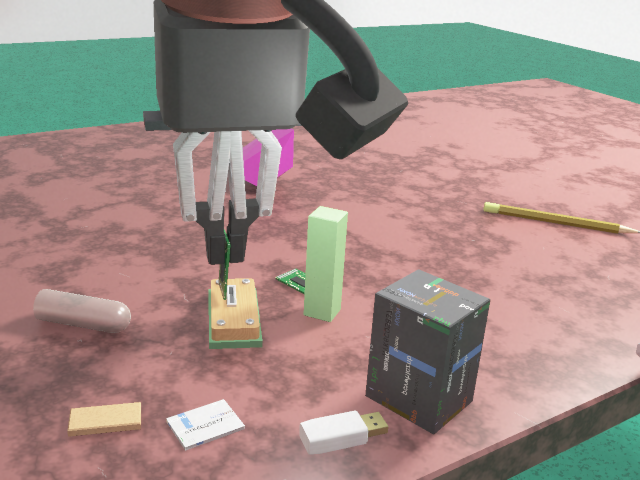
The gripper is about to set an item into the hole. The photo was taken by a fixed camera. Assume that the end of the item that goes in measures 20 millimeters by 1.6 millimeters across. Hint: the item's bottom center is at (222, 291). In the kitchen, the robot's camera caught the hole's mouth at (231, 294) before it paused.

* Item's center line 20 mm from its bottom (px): (224, 264)
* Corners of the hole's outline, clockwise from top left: (228, 286), (232, 285), (233, 302), (229, 302)
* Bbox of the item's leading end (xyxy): [218, 283, 226, 300]
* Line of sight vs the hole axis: 60°
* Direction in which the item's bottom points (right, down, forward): [-0.13, 0.88, 0.45]
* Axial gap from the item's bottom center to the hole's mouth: 1.7 mm
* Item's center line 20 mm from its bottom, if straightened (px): (221, 263)
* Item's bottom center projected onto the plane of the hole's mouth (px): (222, 294)

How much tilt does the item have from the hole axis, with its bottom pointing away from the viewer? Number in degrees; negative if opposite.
+2

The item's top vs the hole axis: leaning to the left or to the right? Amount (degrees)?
4° right

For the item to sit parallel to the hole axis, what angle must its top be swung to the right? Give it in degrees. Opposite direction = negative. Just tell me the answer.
-4

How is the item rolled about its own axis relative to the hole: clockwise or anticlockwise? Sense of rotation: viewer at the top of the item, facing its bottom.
Anticlockwise

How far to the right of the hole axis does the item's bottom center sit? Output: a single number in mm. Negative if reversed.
-5.6

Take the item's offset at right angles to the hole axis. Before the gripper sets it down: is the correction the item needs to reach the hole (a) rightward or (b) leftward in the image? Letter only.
a
